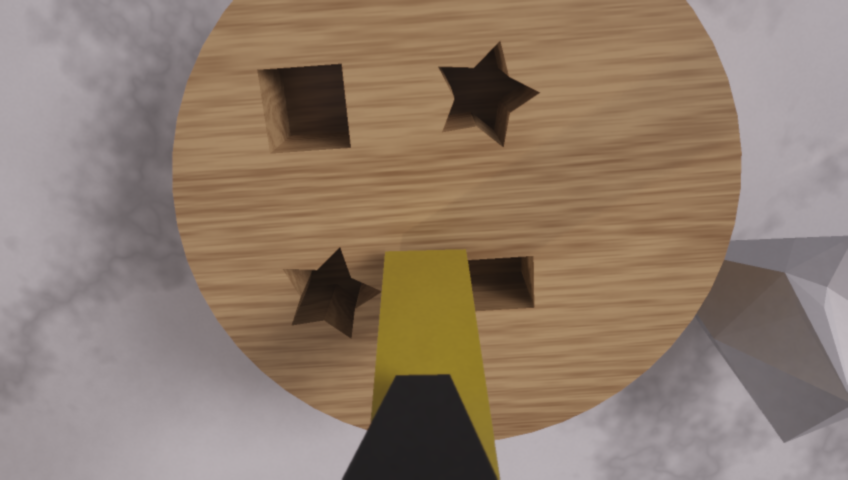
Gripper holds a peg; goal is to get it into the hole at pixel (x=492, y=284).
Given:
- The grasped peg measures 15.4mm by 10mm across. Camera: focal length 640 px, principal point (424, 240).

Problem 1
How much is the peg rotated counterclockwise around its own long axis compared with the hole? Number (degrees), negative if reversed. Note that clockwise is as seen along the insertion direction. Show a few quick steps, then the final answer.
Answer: Across its tip, its midline runs from (392, 271) to (459, 269)
Matched to the hole, that would run from (392, 272) to (459, 267)
So it's rolled about 3° clockwise
So: -3
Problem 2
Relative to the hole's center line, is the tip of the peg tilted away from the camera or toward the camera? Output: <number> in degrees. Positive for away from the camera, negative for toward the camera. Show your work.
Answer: Tip at (426, 270)
20 mm back along its center line: (427, 329)
If it were straight, that would be at (425, 315)
The difference has a component of 14.8 px away from the camera
At about 5.39 px/mm, that's 14.8 / 5.39 = 2.7 mm
Its rear end leans asin(2.7 / 20) = 8° that way, so its tip points toward the camera
So: -8
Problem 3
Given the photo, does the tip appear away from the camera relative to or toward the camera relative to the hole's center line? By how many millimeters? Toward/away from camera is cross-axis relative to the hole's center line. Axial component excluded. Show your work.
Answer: Tip at (426, 270), hole at (492, 284)
Gap along the axis ≈ 0.8 mm
Pushed straight in, it lands at (426, 268)
Its miss has a component of 23.4 px toward the camera
Scale that way ≈ 4.67 px/mm
Offset = 23.4 / 4.67 = 5.0 mm
So: Toward, 5.0 mm
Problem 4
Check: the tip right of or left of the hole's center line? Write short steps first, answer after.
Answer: Tip at (426, 270), hole at (492, 284)
Gap along the axis ≈ 0.8 mm
Pushed straight in, it lands at (426, 268)
Its miss has a component of 63.8 px left
Scale that way ≈ 5.06 px/mm
Offset = 63.8 / 5.06 = 12.6 mm
So: Left
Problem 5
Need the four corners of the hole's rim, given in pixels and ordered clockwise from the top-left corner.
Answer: (448, 261), (533, 255), (534, 307), (452, 312)
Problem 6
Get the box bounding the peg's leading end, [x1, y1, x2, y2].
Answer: [391, 251, 459, 288]
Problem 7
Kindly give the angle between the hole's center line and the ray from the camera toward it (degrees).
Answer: 24 degrees
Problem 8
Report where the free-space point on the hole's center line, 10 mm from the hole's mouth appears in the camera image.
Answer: (497, 306)
